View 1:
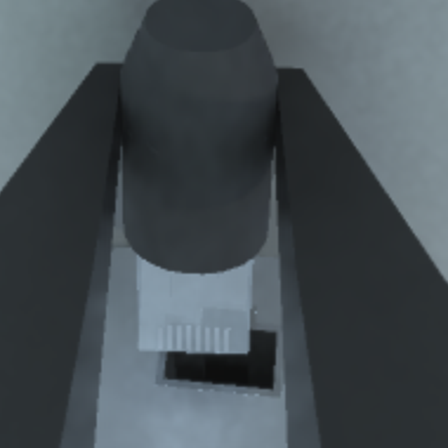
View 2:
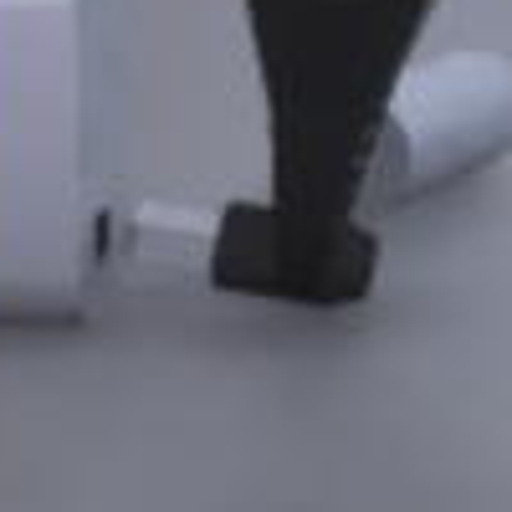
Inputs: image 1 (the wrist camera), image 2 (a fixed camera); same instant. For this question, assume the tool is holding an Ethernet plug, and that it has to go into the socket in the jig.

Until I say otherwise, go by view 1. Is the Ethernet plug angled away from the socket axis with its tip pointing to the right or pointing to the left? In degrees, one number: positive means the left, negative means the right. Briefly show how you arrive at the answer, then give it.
Tip at (193, 328)
30 mm back along its center line: (198, 108)
If it were straight, that would be at (181, 143)
The difference has a component of 17.9 px to the right
At about 10.6 px/mm, that's 17.9 / 10.6 = 1.7 mm
Its back end leans asin(1.7 / 30) = 3° that way, so its tip points to the left
Answer: 3

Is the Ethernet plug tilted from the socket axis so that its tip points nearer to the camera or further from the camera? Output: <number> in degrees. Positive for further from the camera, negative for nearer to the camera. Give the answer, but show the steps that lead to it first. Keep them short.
If it were straight, the Ethernet plug would be seen about 32° from end-on
It's seen about 41° from end-on
Its back end leans 41 - 32 = 9° further from the camera, so its tip points nearer to the camera
Answer: -9

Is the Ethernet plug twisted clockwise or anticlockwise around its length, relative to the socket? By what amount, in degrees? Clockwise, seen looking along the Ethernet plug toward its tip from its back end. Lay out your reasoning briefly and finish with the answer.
Across its tip, its midline runs from (139, 326) to (247, 330)
Matched to the socket, that would run from (140, 322) to (247, 335)
So it's rolled about 6° anticlockwise
Answer: Anticlockwise, 6 deg

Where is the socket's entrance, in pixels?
(221, 355)

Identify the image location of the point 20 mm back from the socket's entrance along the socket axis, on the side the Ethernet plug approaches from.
(216, 243)

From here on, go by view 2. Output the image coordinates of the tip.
(132, 229)

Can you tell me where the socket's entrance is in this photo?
(101, 233)

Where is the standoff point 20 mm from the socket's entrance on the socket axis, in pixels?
(221, 232)

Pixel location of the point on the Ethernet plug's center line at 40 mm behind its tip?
(371, 268)

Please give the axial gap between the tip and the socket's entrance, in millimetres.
4.6 mm

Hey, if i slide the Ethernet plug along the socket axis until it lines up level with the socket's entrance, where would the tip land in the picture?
(105, 230)

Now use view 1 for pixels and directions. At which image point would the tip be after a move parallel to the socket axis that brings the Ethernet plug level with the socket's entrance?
(194, 352)
